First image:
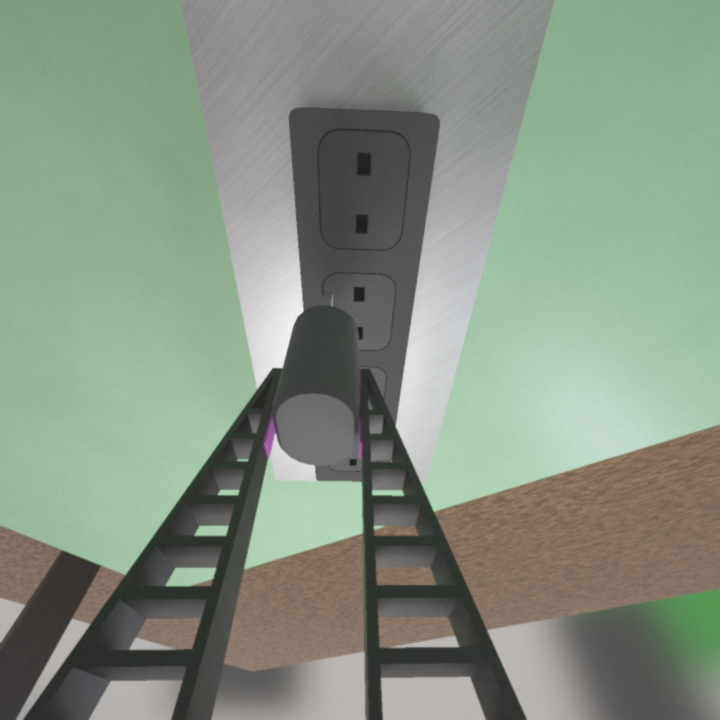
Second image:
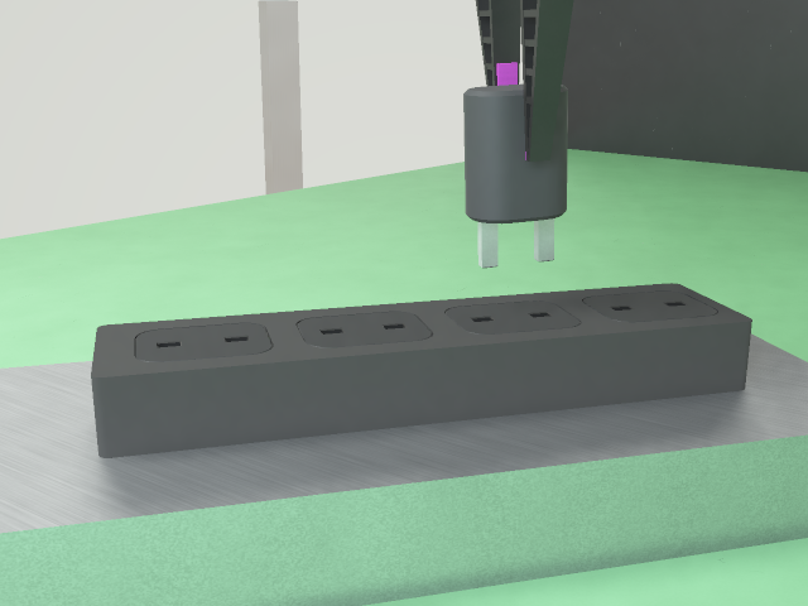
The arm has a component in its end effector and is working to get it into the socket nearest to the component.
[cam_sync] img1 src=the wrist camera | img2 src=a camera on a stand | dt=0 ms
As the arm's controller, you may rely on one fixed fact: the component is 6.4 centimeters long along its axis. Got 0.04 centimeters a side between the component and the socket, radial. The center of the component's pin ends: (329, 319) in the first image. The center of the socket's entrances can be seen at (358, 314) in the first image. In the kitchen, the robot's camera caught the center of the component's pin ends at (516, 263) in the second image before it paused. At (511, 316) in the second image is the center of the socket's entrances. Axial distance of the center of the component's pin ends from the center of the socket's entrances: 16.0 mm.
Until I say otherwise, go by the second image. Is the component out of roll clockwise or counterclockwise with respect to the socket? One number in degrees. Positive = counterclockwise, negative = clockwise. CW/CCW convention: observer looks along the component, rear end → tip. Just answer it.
1
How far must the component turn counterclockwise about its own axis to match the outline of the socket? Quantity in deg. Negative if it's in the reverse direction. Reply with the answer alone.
-1
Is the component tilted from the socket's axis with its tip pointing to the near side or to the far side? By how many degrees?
1 degree to the far side
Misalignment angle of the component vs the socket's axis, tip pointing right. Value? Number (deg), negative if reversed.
2
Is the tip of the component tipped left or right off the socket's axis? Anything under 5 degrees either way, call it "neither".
neither
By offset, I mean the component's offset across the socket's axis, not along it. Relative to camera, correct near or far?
Near
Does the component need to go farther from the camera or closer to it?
Closer to the camera, by 15 mm.
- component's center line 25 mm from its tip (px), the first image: (325, 353)
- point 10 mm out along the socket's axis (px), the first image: (358, 325)
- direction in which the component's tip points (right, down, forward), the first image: [-0.01, -0.64, 0.77]
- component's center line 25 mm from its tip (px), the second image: (516, 196)
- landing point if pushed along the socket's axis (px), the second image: (515, 305)
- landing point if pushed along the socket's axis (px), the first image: (331, 302)
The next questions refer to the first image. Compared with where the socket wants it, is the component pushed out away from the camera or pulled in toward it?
Pulled in
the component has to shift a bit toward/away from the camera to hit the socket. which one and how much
away, 6 mm
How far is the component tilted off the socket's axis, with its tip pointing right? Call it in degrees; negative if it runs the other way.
0
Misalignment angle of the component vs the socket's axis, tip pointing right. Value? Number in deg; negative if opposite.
0
